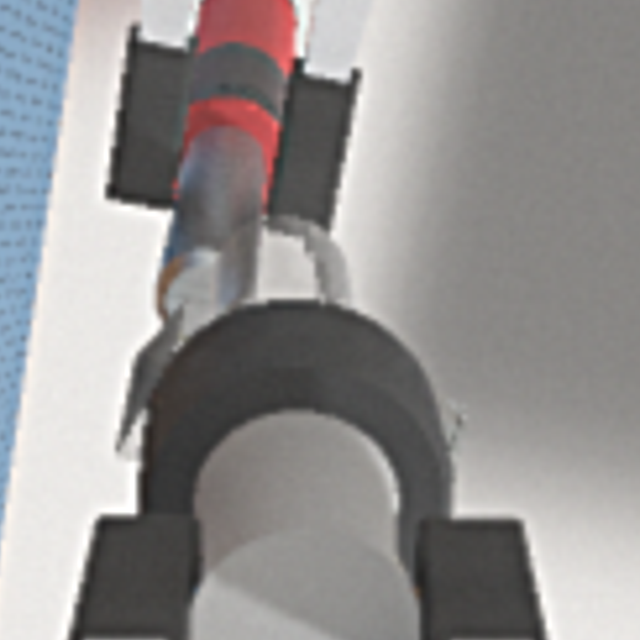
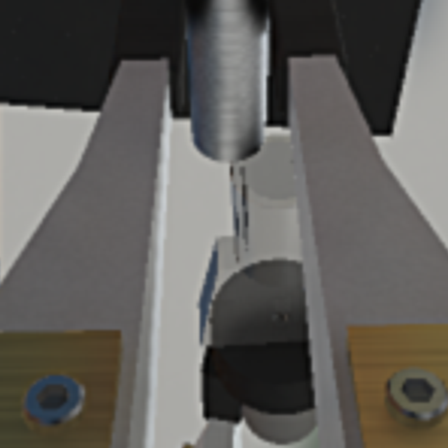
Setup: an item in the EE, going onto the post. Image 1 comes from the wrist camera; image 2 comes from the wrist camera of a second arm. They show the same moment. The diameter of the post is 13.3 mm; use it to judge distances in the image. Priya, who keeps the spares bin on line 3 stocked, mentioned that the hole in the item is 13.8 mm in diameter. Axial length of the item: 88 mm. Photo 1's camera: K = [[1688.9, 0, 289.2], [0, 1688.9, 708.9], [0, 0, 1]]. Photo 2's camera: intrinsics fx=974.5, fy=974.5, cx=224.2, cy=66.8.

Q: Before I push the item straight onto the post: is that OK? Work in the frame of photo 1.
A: Not yet. Swing the item's rear end 2° to the left, pivoting on its leading end. Shift the item 9.5 mm to the left and 4.5 mm away from the viewer. Then push it straight on.

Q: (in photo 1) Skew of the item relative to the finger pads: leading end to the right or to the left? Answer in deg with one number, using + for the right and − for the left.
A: -2
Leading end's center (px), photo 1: [280, 285]
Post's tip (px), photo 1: [204, 304]
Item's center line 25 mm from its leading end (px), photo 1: [285, 357]
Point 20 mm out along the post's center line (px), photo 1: [194, 365]
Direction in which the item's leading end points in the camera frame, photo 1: [-0.03, -0.54, 0.84]
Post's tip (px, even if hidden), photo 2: [228, 140]
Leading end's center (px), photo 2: [279, 169]
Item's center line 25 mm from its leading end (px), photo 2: [280, 252]
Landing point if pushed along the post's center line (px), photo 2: [279, 161]
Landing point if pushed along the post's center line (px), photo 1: [281, 279]
